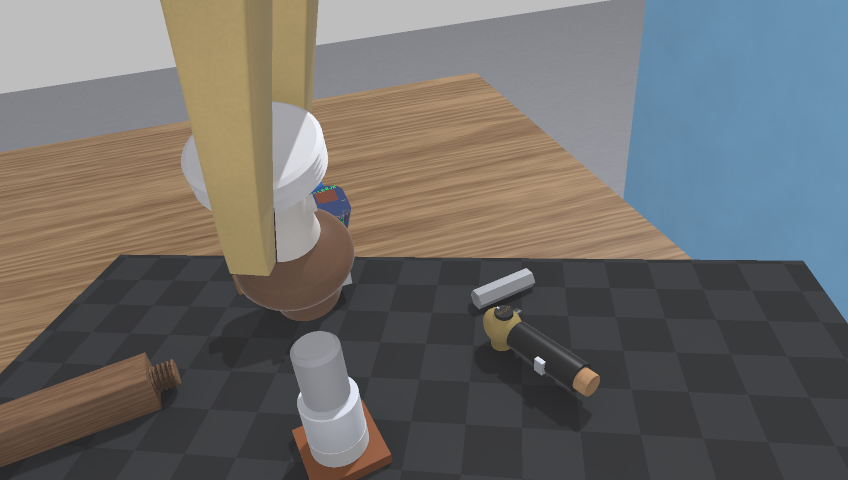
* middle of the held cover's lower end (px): (308,293)
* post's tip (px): (314,345)
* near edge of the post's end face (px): (317,359)
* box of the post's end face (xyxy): [293, 331, 334, 360]
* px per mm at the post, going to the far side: 1.6
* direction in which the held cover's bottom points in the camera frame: [0.05, 0.63, 0.77]
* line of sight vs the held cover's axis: 36°
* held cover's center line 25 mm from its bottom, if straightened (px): (295,242)
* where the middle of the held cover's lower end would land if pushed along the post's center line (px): (320,341)

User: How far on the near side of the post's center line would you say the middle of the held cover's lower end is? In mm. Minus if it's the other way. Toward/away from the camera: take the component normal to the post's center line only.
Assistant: -1

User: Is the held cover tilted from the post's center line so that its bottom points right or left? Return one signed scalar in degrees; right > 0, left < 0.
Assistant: +4

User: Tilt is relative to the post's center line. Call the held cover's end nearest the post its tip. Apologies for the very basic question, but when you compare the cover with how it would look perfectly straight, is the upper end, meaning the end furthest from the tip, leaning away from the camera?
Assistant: No

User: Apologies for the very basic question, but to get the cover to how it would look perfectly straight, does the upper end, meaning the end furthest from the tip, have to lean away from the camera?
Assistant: Yes
